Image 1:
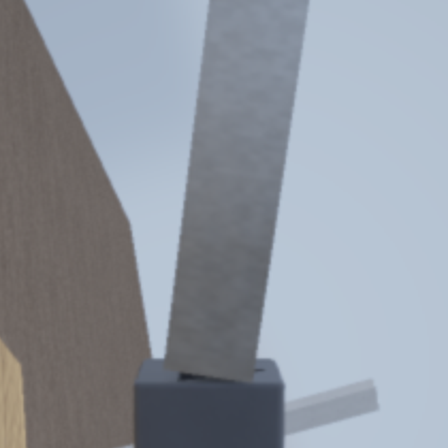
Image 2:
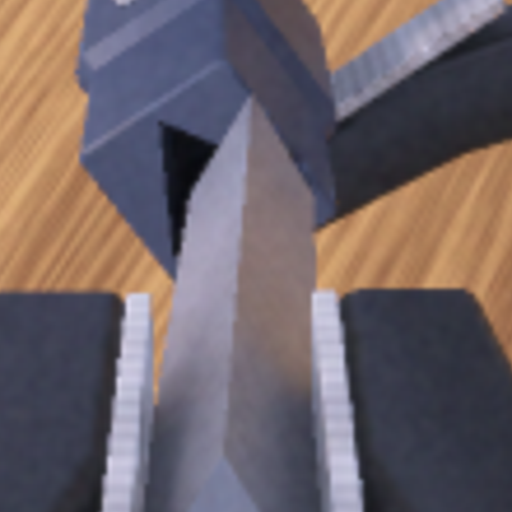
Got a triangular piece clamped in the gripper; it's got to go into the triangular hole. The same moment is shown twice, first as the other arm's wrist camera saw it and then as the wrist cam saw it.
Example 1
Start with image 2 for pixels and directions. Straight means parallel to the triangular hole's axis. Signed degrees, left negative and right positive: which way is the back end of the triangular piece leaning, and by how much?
-2.5°
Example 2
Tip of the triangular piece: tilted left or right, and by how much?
Right by 2.5°
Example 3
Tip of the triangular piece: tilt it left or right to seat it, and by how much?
Left by 2.5°
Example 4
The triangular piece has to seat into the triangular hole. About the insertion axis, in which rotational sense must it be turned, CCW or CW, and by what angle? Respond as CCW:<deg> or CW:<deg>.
CCW:34.9
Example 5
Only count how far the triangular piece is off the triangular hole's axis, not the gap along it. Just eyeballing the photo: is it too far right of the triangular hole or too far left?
It's too far right.
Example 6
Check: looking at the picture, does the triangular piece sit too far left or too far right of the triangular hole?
Too far right
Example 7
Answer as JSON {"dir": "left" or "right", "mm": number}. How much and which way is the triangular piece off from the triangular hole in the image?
{"dir": "right", "mm": 4}
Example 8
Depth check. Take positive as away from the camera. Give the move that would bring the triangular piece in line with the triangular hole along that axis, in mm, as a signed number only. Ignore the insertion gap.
+2
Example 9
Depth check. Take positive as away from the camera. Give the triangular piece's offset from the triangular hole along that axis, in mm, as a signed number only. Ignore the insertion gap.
-2
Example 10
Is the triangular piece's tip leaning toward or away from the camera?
It's leaning away from the camera.
